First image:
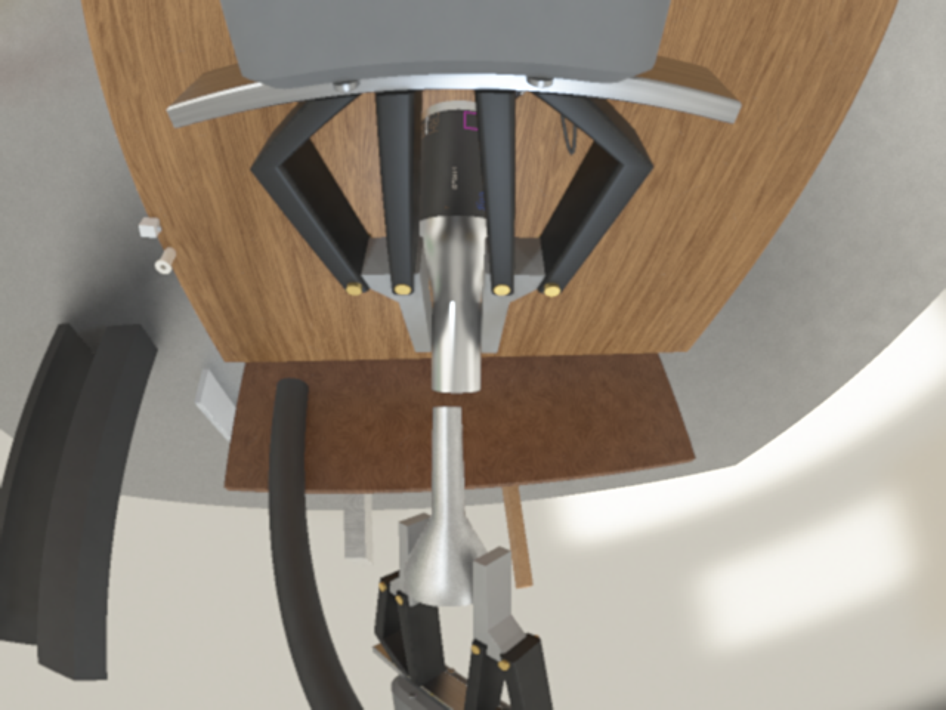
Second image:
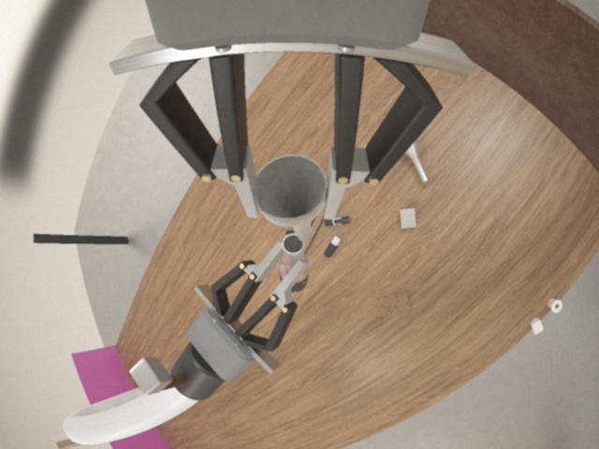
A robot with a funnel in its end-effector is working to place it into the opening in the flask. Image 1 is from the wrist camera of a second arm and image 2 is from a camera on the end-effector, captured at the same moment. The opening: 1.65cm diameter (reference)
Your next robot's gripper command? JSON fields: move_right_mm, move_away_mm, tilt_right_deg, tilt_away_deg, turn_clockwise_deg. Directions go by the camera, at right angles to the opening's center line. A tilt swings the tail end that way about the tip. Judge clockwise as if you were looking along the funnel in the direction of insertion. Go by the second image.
{"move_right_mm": -9.4, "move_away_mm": -4.0, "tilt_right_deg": 7, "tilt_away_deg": 7, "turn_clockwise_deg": 0}
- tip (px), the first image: (447, 407)
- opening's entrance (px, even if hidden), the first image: (456, 388)
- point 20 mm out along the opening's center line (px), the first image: (455, 437)
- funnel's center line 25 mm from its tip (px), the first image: (447, 466)
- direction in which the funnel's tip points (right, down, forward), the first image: [-0.01, -0.99, 0.10]
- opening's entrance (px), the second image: (293, 243)
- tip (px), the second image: (304, 234)
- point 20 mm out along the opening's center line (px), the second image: (292, 233)
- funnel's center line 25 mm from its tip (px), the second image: (301, 223)
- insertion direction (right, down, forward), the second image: [-0.01, 0.47, 0.88]
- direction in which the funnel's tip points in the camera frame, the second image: [0.12, 0.37, 0.92]
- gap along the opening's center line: 9.5 mm
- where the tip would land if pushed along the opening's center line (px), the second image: (304, 239)
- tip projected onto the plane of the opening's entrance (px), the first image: (447, 385)

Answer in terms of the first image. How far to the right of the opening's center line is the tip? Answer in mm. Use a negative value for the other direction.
-3.7

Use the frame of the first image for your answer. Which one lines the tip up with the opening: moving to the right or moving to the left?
right
